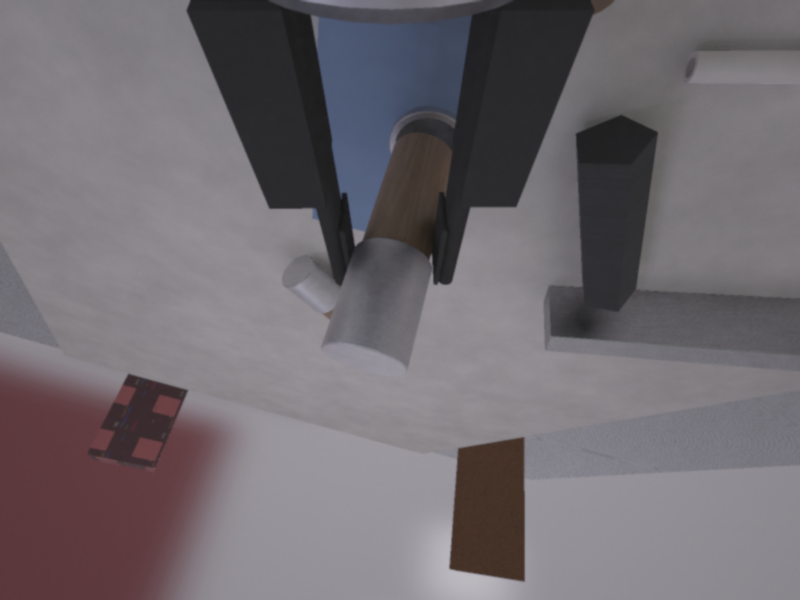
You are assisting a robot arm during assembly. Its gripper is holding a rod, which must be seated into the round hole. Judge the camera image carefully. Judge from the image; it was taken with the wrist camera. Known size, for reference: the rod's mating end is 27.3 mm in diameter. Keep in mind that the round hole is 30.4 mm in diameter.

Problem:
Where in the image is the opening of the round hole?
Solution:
(428, 148)
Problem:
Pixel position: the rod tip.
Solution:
(424, 154)
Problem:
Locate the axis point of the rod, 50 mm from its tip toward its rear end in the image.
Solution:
(396, 249)
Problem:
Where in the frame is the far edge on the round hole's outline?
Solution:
(424, 174)
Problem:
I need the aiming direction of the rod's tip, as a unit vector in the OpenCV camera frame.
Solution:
[0.24, -0.88, 0.40]
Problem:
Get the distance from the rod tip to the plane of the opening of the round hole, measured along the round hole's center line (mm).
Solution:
4.1 mm
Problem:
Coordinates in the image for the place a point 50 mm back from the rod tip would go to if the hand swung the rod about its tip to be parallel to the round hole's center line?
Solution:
(408, 243)
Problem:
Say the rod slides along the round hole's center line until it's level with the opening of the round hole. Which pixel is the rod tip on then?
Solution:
(425, 148)
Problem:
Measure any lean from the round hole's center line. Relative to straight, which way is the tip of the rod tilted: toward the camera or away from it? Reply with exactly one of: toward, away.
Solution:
toward
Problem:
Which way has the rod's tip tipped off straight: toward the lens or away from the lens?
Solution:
Toward the lens, by 7°.
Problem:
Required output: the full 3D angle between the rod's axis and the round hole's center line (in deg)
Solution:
8 degrees
